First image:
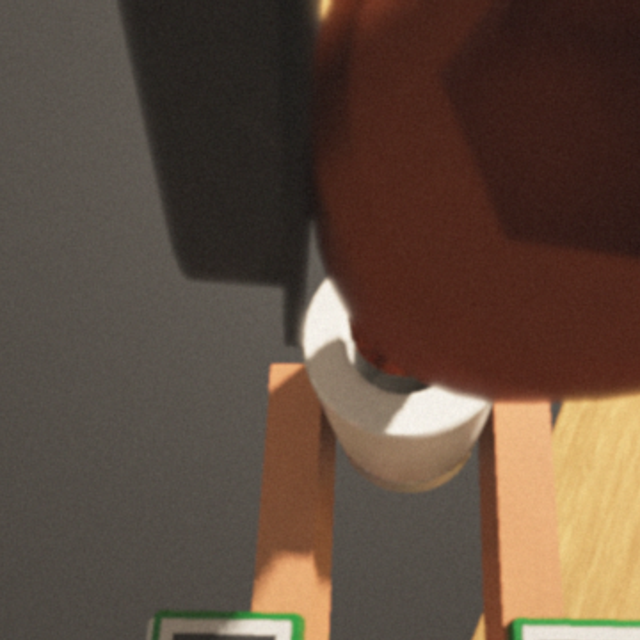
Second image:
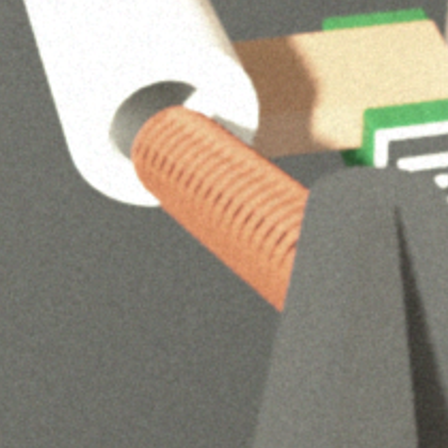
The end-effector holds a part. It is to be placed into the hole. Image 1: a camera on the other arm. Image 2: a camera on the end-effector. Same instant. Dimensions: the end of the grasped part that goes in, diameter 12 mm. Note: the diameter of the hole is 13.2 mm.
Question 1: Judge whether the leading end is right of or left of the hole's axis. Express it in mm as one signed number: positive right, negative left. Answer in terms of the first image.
-0.3
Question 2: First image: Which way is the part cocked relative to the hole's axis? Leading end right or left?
Left
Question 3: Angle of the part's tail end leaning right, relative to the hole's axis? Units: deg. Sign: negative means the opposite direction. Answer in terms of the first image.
8.0
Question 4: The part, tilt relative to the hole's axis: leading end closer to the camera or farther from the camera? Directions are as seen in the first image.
Farther
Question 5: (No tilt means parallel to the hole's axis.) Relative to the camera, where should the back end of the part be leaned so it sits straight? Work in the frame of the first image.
Away from the camera
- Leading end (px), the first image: (402, 320)
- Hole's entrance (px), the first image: (405, 336)
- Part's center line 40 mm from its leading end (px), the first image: (522, 192)
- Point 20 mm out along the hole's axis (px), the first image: (403, 241)
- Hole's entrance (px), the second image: (167, 130)
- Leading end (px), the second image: (174, 151)
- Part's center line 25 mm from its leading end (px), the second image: (286, 242)
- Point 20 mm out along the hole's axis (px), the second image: (209, 232)
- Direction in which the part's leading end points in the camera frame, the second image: [-0.58, -0.48, 0.66]
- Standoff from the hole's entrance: 4.0 mm
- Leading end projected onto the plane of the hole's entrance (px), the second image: (166, 132)
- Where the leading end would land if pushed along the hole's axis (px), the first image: (402, 335)
